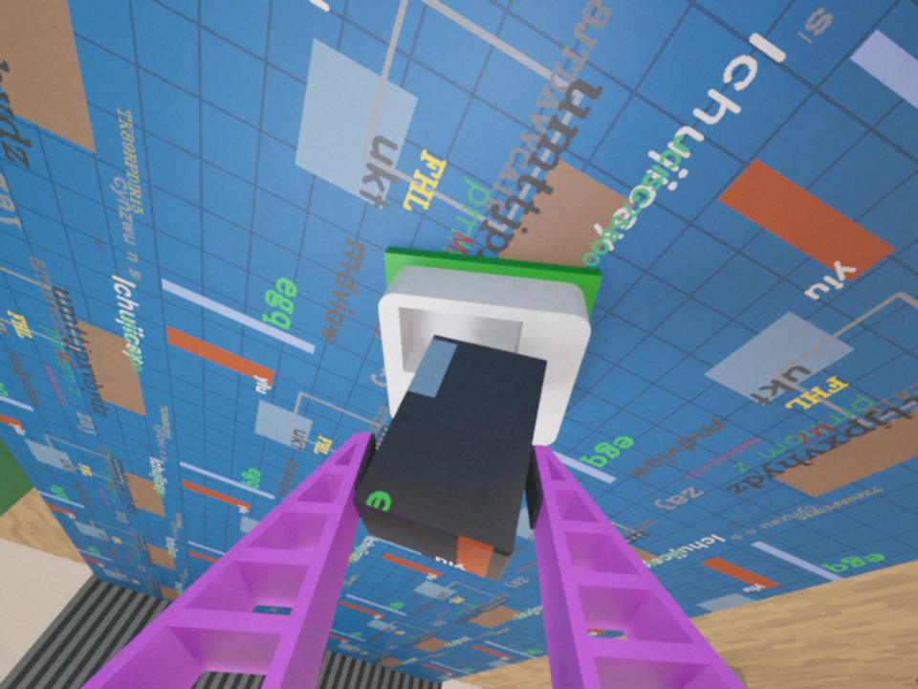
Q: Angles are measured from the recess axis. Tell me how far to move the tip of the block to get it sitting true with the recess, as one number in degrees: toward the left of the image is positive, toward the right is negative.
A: 7.0°
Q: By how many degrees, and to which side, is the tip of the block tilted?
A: 7.0° to the right
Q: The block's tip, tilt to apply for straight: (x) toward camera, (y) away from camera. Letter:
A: y
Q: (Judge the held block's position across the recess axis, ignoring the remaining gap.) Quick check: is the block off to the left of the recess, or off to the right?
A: It's off to the right.
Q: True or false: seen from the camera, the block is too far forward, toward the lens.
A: False
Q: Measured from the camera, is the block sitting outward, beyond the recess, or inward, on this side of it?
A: Outward
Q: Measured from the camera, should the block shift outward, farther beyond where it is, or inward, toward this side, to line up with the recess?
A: Inward
